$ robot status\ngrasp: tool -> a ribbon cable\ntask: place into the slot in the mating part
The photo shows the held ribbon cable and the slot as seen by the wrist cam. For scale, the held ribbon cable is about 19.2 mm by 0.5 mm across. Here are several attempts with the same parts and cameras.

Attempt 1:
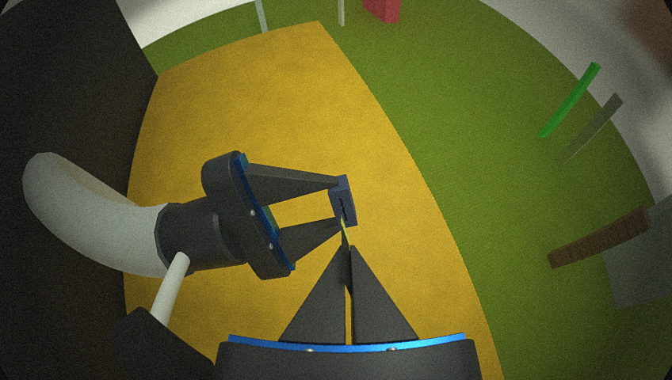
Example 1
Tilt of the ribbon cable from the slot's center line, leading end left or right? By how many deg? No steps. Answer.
Right, 1.4 degrees

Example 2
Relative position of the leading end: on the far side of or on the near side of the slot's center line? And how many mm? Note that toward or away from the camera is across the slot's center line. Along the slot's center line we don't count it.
Far side, 4.9 mm

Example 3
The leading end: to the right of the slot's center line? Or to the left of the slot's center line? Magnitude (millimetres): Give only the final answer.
Right, 0.2 mm

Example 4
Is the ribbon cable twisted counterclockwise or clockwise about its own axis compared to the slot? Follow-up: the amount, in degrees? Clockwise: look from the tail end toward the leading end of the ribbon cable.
Counterclockwise, 1.6 degrees

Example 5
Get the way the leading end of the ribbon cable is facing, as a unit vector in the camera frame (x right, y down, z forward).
[0.01, -0.48, 0.88]

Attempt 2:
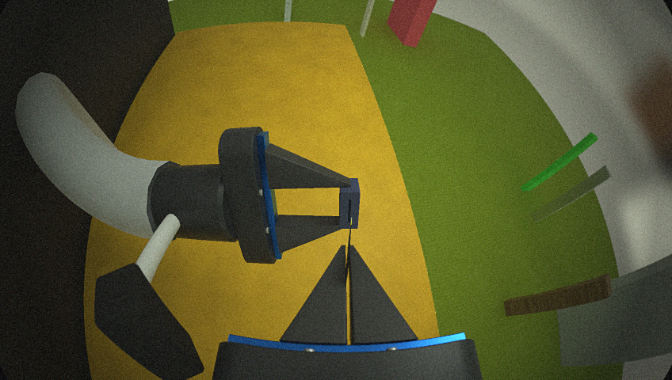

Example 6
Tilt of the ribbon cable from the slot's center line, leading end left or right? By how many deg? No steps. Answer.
Right, 4.2 degrees

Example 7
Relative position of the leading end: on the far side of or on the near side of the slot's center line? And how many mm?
Far side, 3.5 mm

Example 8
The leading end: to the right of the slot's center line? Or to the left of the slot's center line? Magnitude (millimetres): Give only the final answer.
Left, 0.3 mm

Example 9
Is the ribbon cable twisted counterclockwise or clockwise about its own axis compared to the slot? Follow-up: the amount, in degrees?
Clockwise, 3.8 degrees

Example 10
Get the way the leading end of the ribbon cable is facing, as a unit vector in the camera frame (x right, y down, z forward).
[0.09, -0.39, 0.92]

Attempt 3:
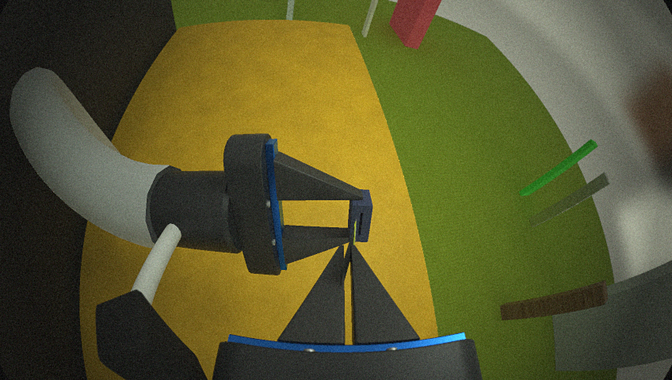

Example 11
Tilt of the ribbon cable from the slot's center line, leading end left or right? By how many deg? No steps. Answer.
Right, 10.1 degrees

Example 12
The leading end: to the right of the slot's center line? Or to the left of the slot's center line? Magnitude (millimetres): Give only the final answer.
Left, 3.8 mm

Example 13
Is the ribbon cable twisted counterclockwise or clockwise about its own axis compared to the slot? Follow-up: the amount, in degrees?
Counterclockwise, 1.5 degrees

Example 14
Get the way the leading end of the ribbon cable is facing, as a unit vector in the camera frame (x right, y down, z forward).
[0.21, -0.32, 0.92]

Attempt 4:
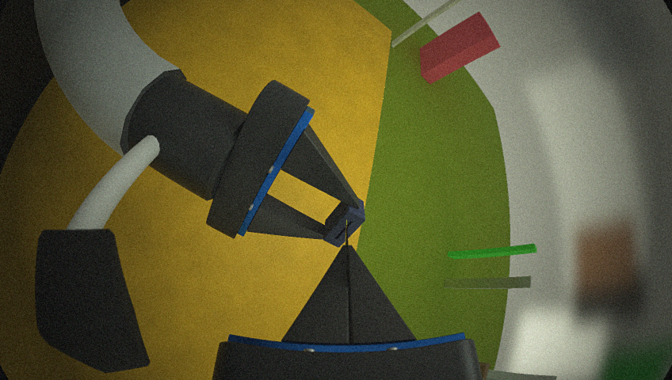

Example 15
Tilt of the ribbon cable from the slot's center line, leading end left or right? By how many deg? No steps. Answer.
Left, 1.8 degrees

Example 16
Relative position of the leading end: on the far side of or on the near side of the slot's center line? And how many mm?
Near side, 2.6 mm

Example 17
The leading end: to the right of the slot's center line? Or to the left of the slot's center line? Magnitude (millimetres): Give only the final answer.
Right, 1.7 mm

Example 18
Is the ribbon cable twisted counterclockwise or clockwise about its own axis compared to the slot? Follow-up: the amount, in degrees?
Counterclockwise, 32.8 degrees

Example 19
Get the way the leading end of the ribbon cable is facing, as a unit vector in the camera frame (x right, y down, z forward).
[0.01, -0.36, 0.93]

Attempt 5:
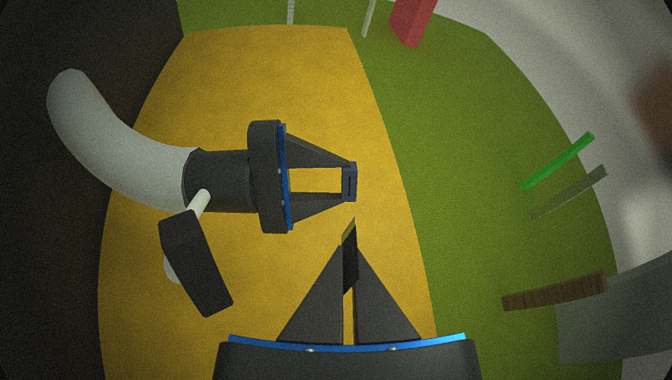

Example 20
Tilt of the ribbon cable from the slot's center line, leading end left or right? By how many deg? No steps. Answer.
Right, 0.5 degrees

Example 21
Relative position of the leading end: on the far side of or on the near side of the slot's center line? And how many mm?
Near side, 4.2 mm

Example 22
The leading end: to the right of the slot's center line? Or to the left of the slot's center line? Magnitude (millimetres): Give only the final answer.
Left, 2.8 mm

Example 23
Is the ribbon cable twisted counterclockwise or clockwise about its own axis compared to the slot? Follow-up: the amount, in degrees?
Clockwise, 26.6 degrees

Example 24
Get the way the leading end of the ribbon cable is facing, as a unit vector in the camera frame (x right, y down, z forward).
[0.02, -0.48, 0.88]
